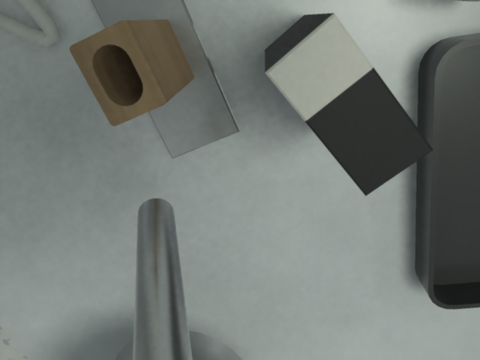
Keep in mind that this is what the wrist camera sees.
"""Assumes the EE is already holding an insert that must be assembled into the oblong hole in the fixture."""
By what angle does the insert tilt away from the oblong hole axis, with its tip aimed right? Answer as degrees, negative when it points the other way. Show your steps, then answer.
Tip at x=157, y=222
50 mm back along its center line: x=162, y=346
If it were straight, that would be at x=95, y=339
The difference has a component of 62.8 px right
At about 4.78 px/mm, that's 62.8 / 4.78 = 13.1 mm
Its tail end leans asin(13.1 / 50) = 15° that way, so its tip points left
=> -15
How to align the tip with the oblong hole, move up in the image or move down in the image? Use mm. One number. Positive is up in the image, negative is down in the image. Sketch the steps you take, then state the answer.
Tip at x=157, y=222, oblong hole at x=118, y=76
Gap along the axis ≈ 7.5 mm
Pushed straight in, it lands at x=162, y=211
Its miss has a component of 135.3 px down in the image
Scale that way ≈ 3.04 px/mm
Offset = 135.3 / 3.04 = 44.5 mm
=> 44.5
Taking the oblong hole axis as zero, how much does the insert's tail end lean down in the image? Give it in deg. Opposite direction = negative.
3
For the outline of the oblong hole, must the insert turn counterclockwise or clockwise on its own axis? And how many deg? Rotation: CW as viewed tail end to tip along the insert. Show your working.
Across its tip, its midline runs from x=139, y=224 to x=174, y=220
Matched to the oblong hole, that would run from x=141, y=230 to x=172, y=214
So it's rolled about 23° clockwise
=> Counterclockwise, 23°
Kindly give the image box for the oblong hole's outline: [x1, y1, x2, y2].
[92, 44, 142, 105]
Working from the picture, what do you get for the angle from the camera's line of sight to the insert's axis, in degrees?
31°
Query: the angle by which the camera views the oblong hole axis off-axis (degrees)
21°
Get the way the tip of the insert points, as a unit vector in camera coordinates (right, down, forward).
[-0.21, -0.42, 0.88]
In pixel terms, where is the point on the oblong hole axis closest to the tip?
x=108, y=79
